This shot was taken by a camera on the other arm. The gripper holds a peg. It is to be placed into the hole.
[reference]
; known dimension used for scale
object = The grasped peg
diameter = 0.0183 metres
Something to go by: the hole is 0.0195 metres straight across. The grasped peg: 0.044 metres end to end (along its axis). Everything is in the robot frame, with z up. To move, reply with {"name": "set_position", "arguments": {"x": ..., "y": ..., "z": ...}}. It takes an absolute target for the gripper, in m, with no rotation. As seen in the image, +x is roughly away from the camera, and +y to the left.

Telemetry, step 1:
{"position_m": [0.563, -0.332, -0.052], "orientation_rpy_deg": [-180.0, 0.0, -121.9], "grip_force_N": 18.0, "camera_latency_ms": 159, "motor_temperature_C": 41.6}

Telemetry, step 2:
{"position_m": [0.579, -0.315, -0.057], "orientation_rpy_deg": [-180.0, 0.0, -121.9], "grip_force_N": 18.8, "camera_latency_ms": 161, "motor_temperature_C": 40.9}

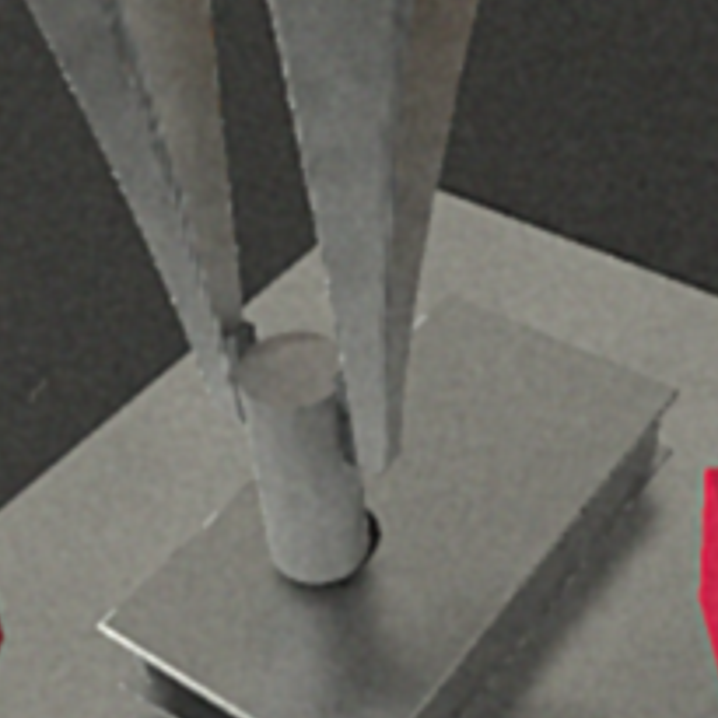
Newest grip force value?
18.8 N
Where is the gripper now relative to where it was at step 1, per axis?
[0.016, 0.017, -0.005]
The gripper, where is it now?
[0.579, -0.315, -0.057]
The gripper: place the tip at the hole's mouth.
{"name": "set_position", "arguments": {"x": 0.583, "y": -0.317, "z": -0.060}}
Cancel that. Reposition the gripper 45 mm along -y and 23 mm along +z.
{"name": "set_position", "arguments": {"x": 0.579, "y": -0.360, "z": -0.034}}
